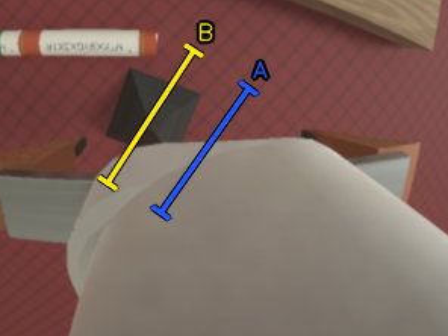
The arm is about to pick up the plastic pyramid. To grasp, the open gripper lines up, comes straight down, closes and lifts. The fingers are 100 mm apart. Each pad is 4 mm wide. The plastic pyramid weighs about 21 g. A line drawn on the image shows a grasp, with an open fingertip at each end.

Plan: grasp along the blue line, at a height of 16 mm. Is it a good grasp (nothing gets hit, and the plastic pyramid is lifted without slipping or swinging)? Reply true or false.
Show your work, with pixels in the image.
Open fingertips: (160, 212) and (248, 88)
Way in: clear.
Between the pads: nothing. They close 24 mm to the side of it.
Answer: false
